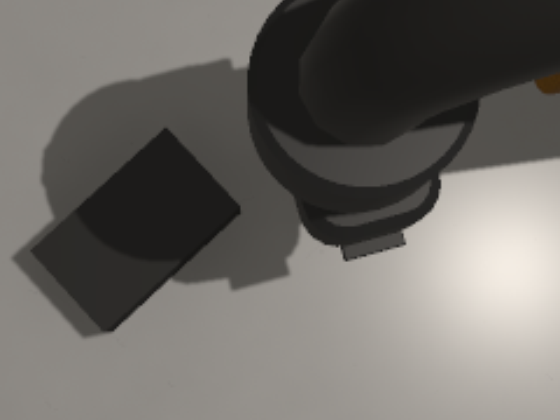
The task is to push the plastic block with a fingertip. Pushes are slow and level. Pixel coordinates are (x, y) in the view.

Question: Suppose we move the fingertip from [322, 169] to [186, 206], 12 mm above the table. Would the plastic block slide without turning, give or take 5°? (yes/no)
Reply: yes
